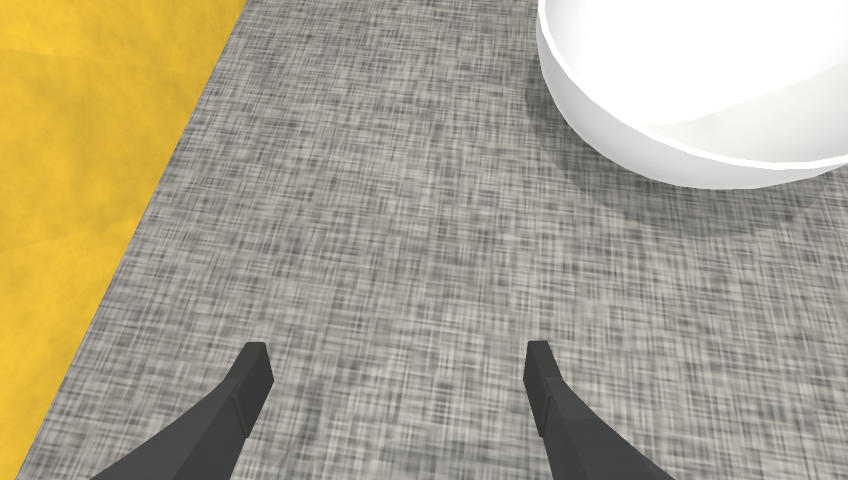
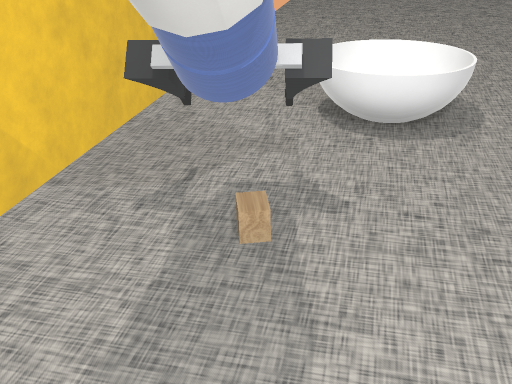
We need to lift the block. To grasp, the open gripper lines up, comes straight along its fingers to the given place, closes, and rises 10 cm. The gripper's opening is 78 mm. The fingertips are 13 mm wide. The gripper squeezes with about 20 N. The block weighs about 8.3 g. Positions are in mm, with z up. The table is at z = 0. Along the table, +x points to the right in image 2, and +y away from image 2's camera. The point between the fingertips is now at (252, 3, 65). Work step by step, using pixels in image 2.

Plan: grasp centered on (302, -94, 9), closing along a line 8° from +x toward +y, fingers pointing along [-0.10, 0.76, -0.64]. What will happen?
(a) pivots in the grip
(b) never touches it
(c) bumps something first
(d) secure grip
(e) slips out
Open fingertips: (253, 218) and (362, 209)
Their height above the table: 9 mm
Way in: a finger hits the block at (255, 210).
Answer: c
